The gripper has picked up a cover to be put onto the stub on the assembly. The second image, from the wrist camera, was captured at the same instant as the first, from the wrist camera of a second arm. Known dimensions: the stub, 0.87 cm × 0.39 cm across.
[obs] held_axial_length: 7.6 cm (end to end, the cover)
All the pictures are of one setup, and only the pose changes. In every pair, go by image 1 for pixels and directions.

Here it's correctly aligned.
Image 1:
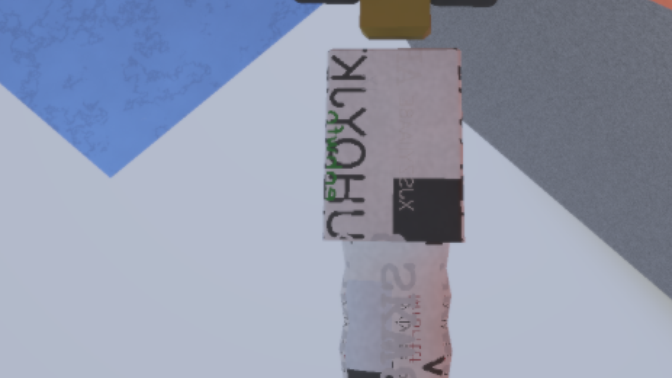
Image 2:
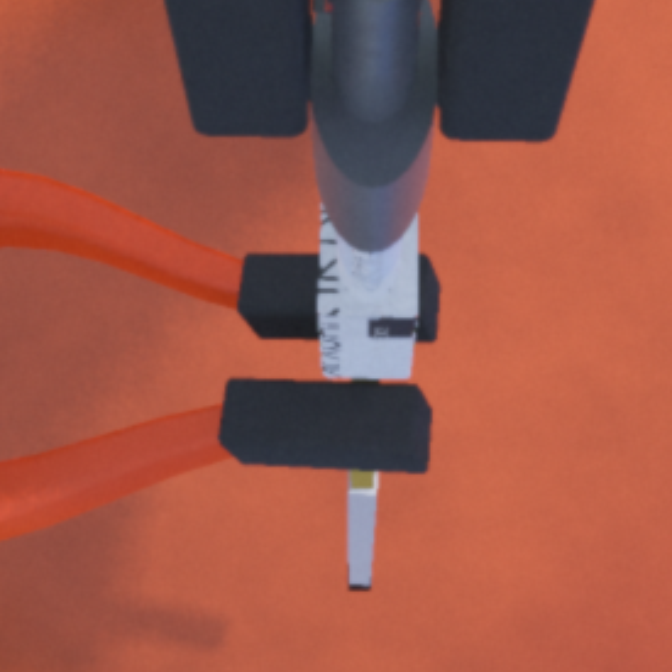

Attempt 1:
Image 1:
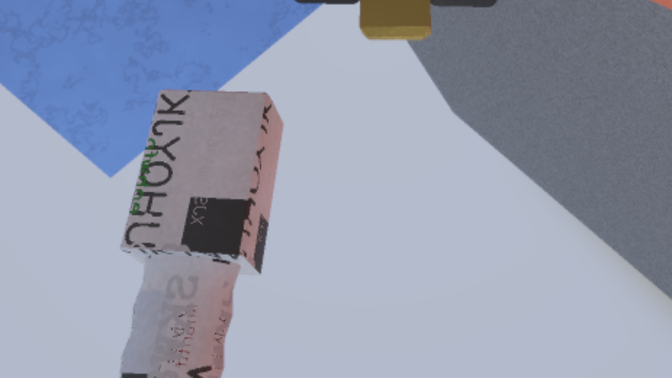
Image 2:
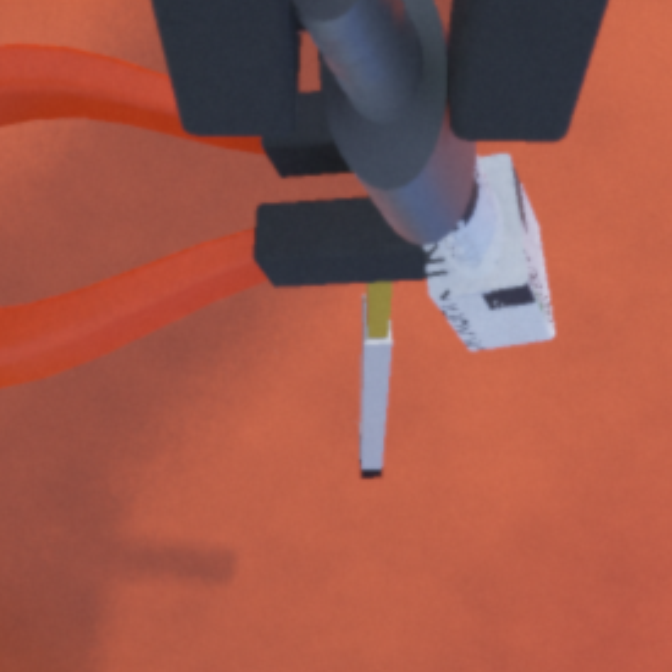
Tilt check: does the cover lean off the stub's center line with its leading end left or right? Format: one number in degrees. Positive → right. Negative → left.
6

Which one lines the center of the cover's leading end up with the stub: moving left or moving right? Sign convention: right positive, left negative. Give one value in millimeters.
22

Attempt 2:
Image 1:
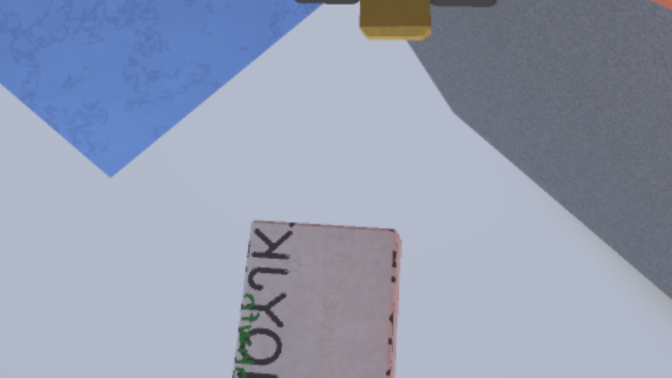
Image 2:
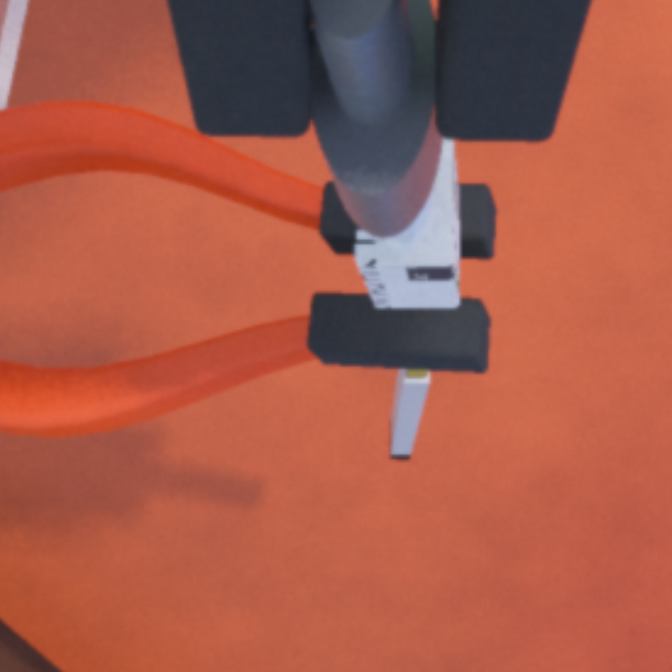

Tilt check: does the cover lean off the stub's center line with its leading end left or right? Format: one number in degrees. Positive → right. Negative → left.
3

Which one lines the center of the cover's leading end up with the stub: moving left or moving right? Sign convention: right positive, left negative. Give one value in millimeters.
7

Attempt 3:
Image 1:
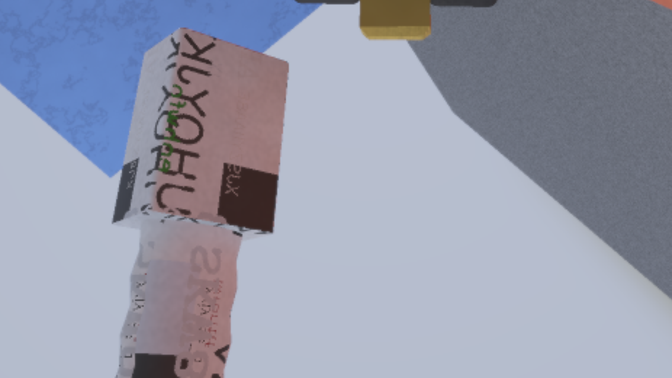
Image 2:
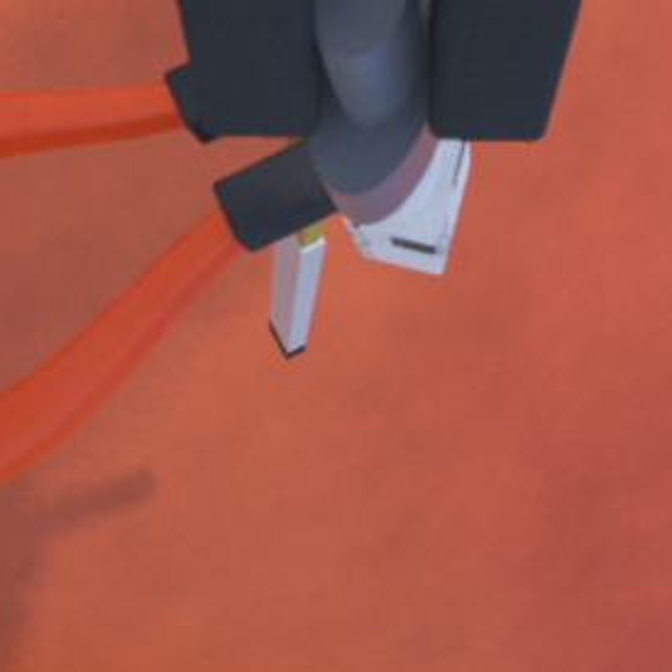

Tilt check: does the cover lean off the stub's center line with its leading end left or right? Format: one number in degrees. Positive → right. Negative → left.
3

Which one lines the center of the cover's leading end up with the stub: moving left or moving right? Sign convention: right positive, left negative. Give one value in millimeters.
22

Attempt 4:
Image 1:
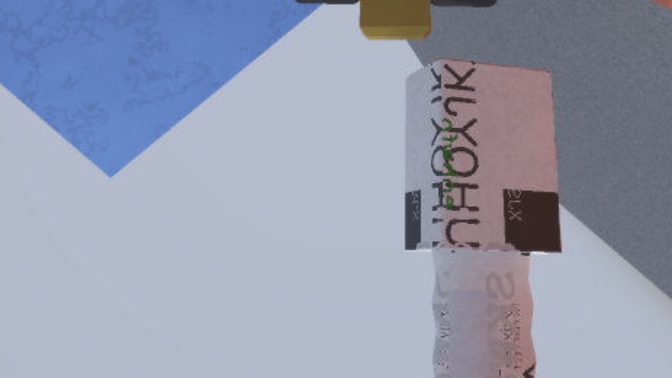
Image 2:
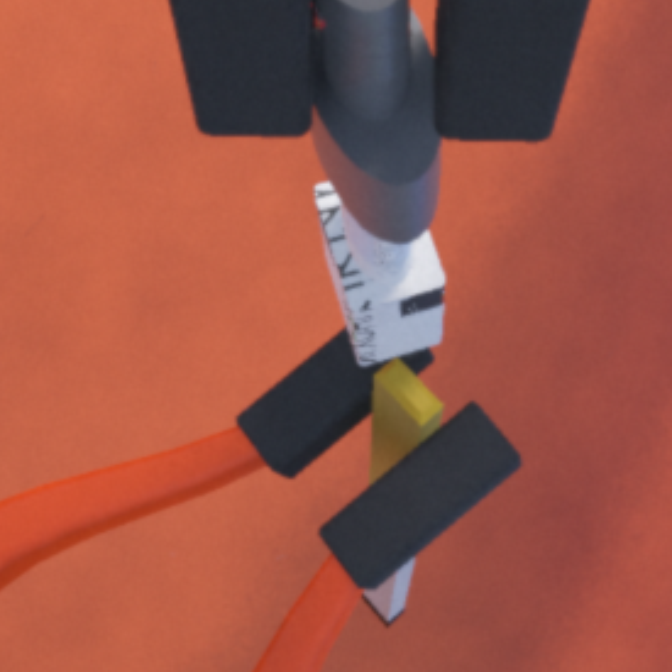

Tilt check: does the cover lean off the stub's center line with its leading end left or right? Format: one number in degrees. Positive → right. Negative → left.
0

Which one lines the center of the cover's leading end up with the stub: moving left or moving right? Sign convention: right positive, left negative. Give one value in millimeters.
-10

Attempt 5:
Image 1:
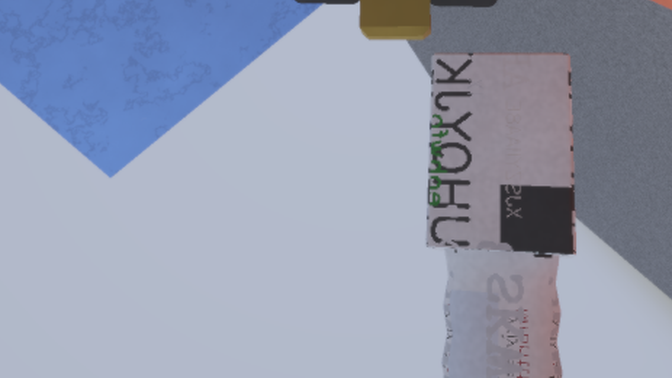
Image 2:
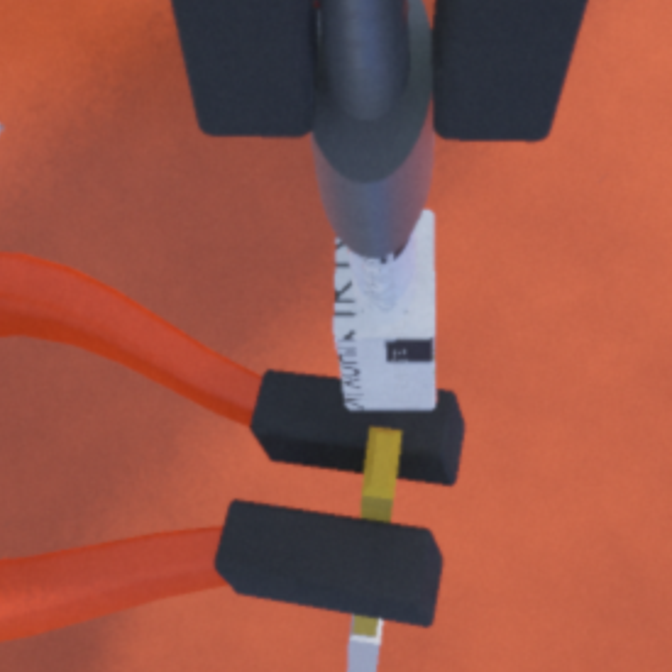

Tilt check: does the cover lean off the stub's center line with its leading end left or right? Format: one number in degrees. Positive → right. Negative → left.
2

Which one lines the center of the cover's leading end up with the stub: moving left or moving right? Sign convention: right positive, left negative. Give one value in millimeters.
-13
